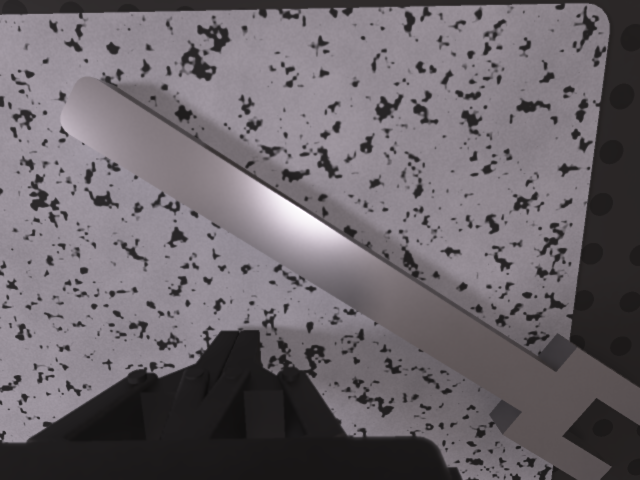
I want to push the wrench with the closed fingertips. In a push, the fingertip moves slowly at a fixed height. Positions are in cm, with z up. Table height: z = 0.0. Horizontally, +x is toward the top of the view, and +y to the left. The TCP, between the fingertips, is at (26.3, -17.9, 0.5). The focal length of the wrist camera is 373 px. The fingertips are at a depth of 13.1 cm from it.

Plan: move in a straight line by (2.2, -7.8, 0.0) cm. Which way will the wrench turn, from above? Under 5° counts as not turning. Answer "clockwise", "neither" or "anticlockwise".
neither

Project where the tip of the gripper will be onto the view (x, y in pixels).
(468, 292)

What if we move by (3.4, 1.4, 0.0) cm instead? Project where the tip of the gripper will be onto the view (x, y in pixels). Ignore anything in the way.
(195, 258)
